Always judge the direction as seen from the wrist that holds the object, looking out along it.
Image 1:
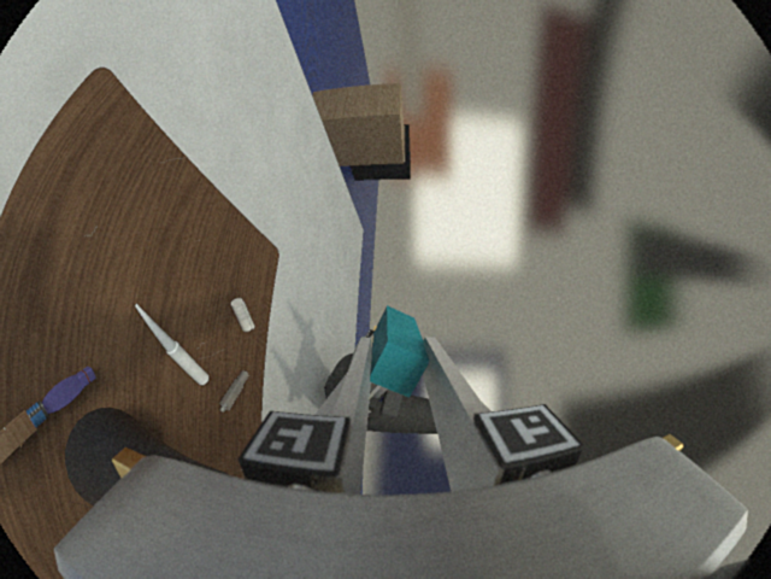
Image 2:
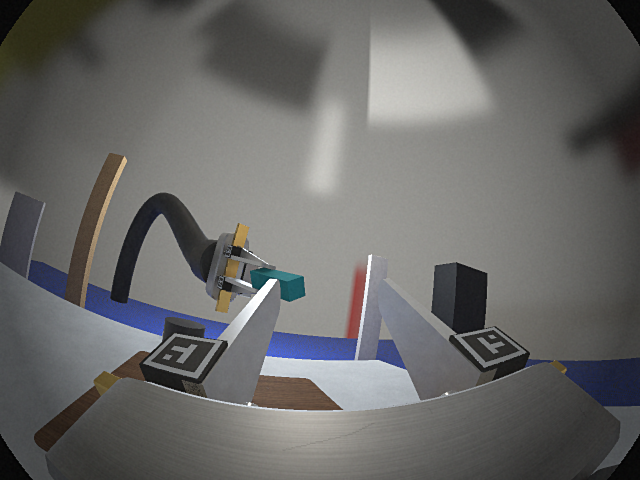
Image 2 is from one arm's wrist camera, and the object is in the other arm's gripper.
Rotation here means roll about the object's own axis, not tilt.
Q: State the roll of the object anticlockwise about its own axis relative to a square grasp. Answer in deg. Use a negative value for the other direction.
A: -25
